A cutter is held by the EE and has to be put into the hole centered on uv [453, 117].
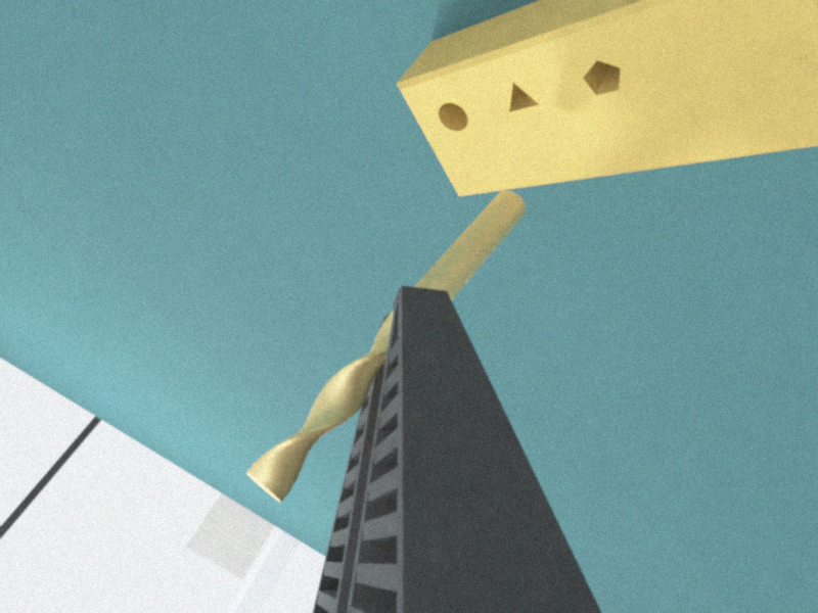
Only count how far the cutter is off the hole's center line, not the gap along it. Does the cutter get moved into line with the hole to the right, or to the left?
left
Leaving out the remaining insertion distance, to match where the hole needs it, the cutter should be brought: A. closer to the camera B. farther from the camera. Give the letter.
B
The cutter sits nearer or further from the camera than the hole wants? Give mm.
Nearer, 8.2 mm.
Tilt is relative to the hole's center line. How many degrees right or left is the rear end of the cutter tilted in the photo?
10° left.
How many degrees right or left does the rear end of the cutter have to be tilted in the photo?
10° right.
